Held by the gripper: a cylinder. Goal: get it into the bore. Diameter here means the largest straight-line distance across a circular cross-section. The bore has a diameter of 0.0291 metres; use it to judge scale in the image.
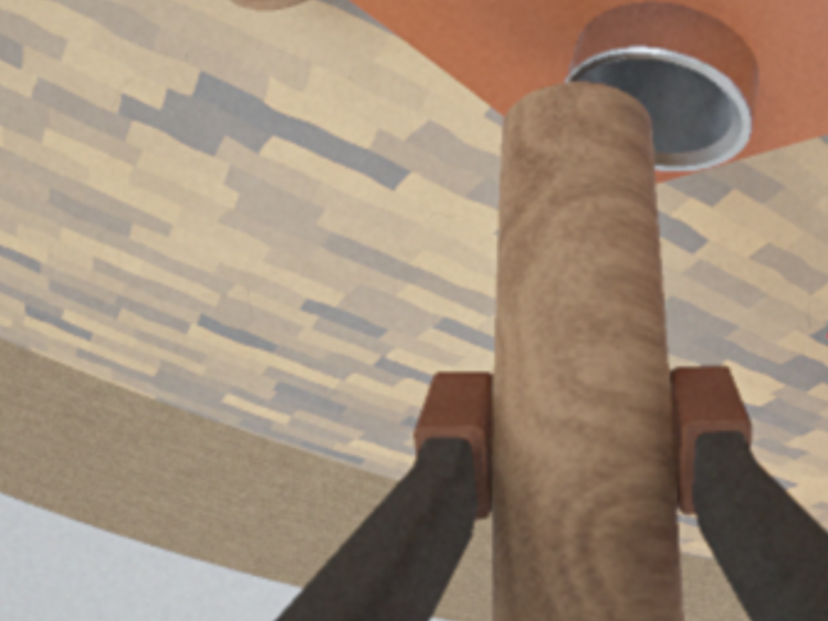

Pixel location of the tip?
x=576, y=123

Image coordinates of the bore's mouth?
x=656, y=116

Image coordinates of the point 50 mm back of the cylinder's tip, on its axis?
x=581, y=375

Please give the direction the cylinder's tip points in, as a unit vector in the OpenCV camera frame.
[-0.03, -0.89, 0.46]

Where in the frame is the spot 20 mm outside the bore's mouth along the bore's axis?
x=637, y=204

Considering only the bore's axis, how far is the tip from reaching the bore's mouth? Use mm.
4.7 mm

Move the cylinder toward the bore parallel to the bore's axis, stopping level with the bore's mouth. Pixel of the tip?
x=582, y=104

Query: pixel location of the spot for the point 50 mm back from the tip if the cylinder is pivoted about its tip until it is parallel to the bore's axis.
x=509, y=370

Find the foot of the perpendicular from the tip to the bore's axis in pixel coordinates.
x=651, y=135

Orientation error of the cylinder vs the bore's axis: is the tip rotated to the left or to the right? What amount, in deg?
Left, 13 degrees

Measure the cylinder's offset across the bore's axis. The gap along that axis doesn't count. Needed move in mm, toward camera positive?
2.0 mm

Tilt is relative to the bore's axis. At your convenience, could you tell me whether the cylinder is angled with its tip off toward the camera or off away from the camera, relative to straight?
Away
